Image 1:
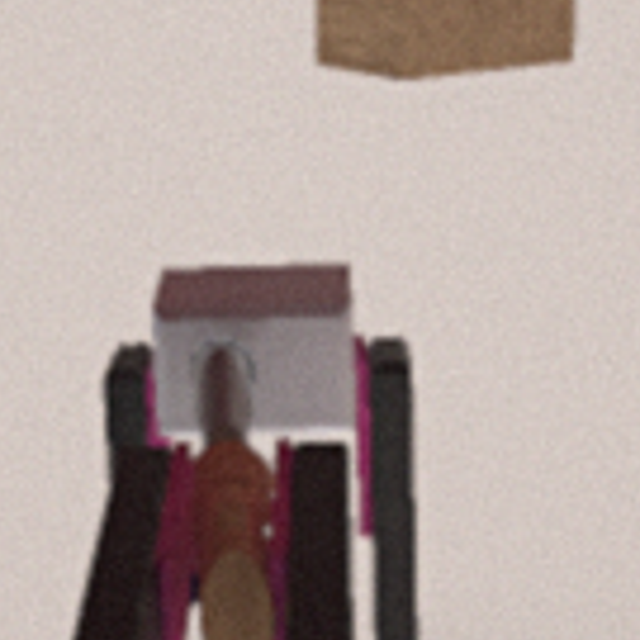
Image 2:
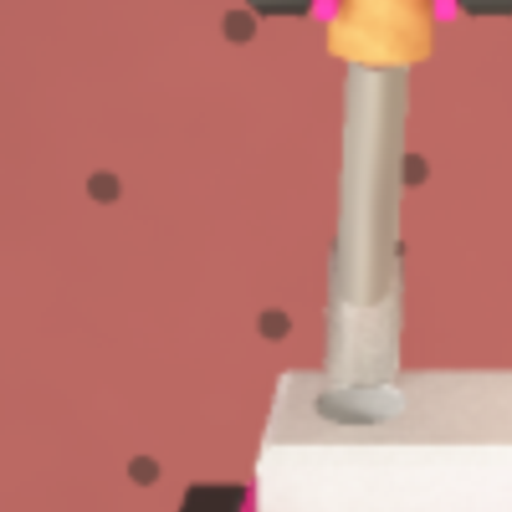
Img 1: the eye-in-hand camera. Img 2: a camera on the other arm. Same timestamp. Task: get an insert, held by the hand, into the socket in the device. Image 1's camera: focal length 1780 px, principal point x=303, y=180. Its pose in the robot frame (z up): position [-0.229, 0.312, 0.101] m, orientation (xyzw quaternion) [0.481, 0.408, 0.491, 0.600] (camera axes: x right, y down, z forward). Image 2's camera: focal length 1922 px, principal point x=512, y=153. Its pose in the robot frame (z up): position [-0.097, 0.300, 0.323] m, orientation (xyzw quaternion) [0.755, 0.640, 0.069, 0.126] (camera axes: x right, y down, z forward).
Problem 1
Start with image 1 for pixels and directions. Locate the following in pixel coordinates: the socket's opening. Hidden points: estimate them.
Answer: x=222, y=371
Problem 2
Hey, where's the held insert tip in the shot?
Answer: x=220, y=368
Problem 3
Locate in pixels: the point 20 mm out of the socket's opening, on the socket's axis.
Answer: x=211, y=441
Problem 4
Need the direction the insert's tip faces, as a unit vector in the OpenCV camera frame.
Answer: [-0.07, -0.27, 0.96]
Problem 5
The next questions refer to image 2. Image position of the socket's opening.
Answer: x=360, y=403
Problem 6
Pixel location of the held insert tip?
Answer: x=360, y=374
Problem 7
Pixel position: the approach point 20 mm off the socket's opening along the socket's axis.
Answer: x=353, y=195
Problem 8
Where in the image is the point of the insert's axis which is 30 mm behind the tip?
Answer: x=378, y=55
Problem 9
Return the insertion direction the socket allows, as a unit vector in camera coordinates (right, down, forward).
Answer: [0.00, 0.94, 0.35]
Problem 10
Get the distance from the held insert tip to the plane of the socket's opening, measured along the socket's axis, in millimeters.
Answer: 2.2 mm
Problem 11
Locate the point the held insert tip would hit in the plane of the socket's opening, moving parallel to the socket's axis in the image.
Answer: x=361, y=396
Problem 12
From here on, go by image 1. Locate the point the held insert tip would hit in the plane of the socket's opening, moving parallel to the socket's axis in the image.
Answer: x=221, y=360
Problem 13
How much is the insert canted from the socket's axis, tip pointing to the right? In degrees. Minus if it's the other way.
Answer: -5
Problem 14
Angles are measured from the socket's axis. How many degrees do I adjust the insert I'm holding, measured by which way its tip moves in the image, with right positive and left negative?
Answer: 5°
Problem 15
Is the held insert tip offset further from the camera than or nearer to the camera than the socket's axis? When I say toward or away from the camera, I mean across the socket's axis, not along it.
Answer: nearer
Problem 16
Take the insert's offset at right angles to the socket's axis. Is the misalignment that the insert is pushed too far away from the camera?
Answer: No
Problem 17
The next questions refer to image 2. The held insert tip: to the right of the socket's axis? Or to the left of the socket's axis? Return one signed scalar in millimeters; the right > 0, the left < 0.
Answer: 0.1
